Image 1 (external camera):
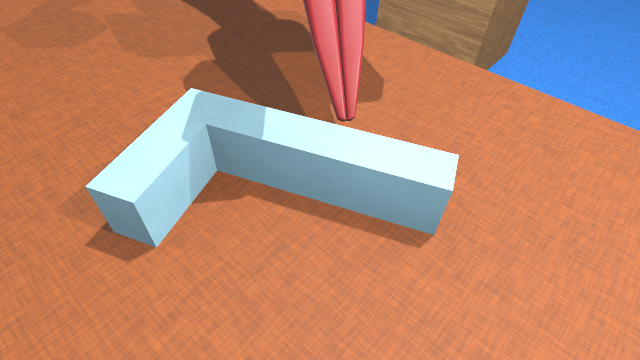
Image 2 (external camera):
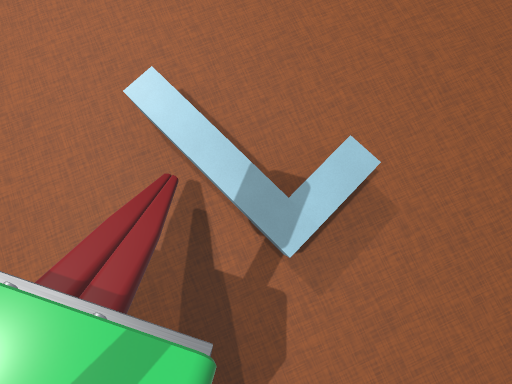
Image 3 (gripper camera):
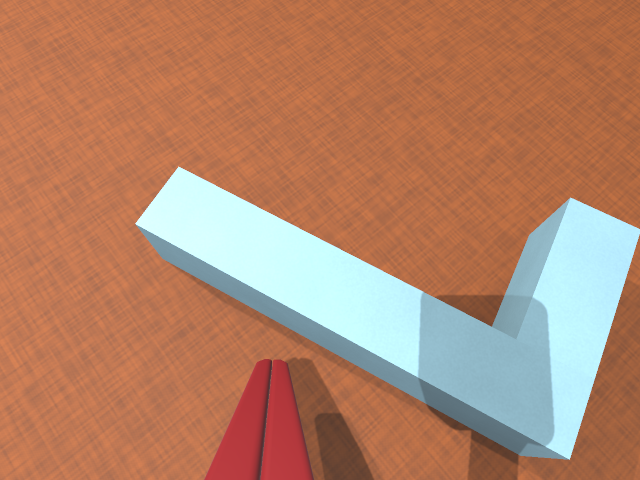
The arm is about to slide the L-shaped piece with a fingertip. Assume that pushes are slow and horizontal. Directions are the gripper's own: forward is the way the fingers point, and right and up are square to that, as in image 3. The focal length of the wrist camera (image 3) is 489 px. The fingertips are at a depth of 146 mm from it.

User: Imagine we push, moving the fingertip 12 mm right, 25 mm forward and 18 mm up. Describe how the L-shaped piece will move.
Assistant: It slides, and turns clockwise by about 15° (seen from above).
